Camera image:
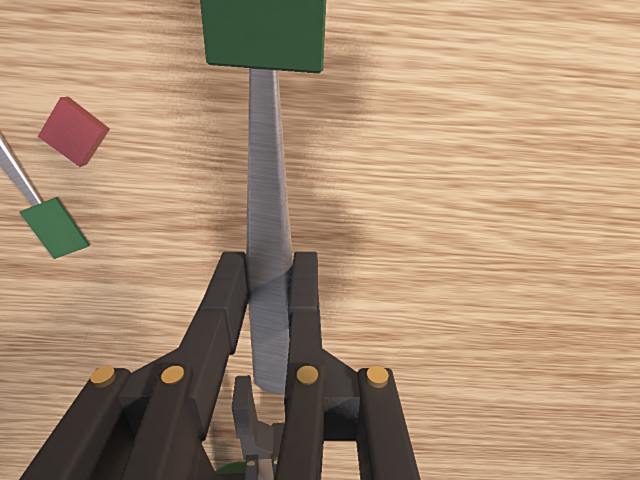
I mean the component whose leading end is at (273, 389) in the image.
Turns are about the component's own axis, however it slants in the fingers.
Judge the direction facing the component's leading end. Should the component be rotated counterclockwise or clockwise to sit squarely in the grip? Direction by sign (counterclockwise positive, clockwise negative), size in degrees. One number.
-14

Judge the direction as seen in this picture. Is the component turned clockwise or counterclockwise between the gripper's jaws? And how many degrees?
clockwise, 14°

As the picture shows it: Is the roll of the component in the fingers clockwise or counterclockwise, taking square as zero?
clockwise

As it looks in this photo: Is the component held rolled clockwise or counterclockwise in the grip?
clockwise
